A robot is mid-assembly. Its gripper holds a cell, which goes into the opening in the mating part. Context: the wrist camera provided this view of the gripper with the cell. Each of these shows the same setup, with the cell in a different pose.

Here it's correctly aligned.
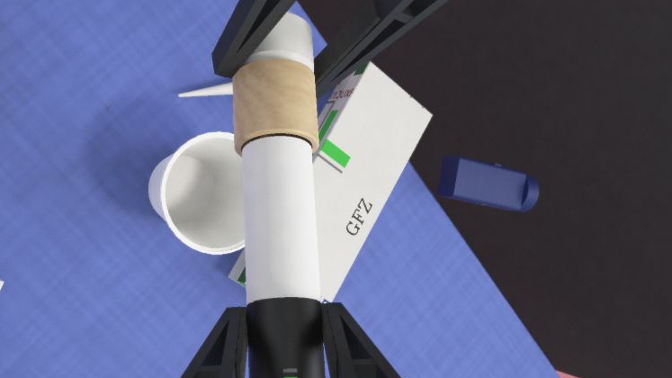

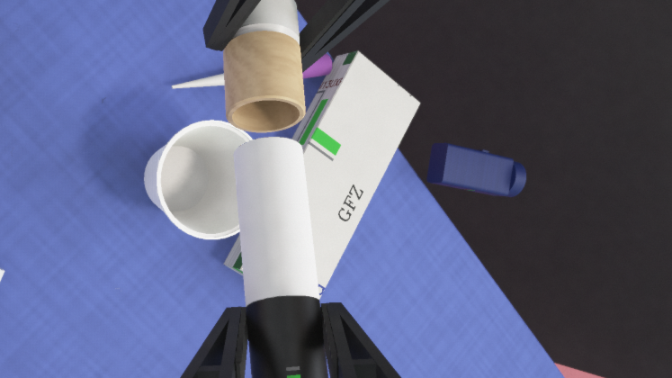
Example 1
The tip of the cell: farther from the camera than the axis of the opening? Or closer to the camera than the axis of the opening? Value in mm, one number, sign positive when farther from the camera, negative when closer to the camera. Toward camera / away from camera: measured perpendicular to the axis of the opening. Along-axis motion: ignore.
-6
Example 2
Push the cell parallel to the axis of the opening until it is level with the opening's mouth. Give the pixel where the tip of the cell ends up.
(264, 104)

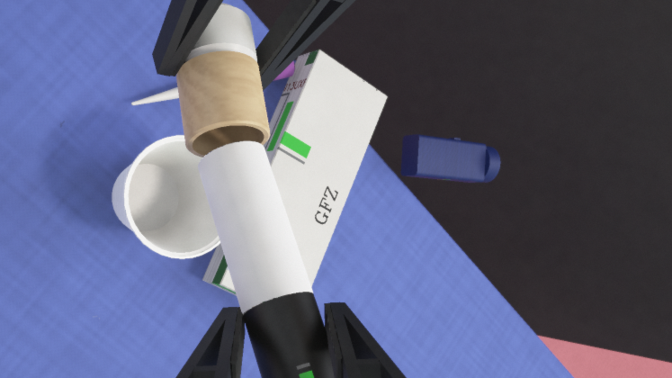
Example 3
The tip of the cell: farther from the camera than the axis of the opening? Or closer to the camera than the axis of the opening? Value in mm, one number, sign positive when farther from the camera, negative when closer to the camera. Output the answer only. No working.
2
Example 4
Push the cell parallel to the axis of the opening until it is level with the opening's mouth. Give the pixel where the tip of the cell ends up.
(229, 145)

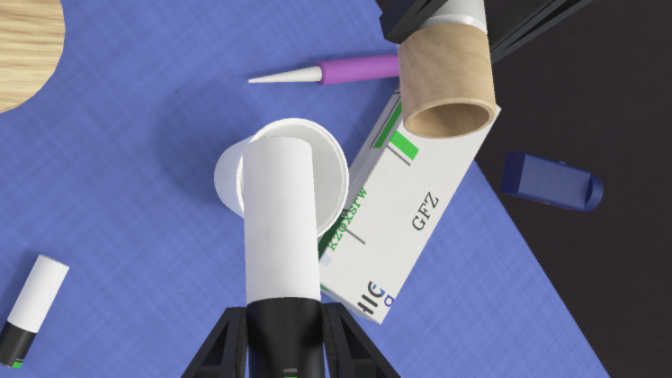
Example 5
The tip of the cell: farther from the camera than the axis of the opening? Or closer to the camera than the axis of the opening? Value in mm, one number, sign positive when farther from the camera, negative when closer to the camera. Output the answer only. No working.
7
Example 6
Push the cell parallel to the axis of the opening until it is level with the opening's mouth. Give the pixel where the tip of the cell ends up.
(276, 147)

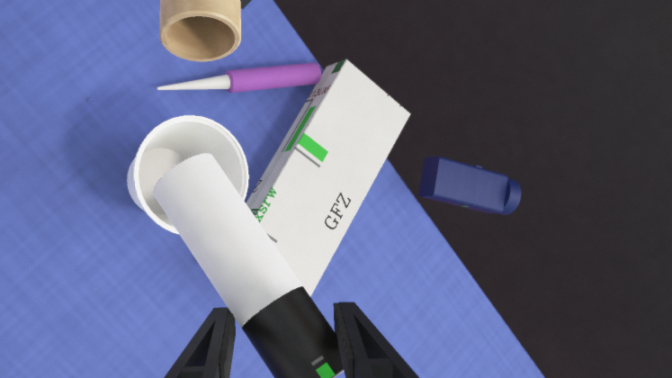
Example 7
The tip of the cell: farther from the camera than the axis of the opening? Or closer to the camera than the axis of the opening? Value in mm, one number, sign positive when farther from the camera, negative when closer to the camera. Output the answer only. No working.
4
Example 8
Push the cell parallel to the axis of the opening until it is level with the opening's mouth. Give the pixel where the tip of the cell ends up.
(183, 48)

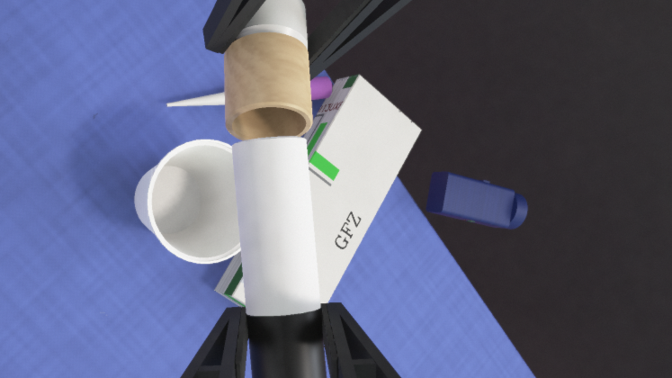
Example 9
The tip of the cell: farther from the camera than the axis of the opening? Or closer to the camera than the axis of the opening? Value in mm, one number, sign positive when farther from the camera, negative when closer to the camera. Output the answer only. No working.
-4
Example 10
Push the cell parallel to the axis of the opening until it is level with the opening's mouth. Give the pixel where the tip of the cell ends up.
(267, 115)

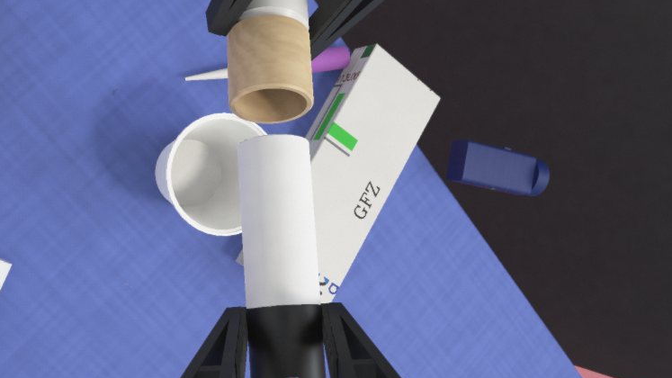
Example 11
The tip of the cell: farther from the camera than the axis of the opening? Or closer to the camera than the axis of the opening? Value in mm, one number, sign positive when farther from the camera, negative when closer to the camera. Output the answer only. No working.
-2
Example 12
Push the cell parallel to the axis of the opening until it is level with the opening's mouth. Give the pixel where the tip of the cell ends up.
(271, 102)

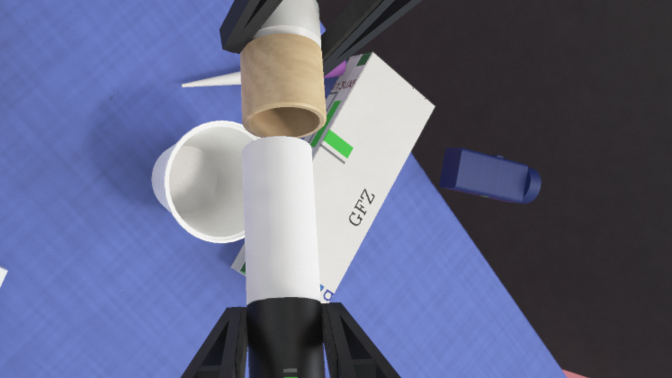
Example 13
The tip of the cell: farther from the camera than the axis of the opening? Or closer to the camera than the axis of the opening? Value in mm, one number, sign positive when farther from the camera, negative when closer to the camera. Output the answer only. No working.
1
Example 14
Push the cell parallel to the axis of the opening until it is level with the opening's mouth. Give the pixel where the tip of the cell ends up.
(275, 125)
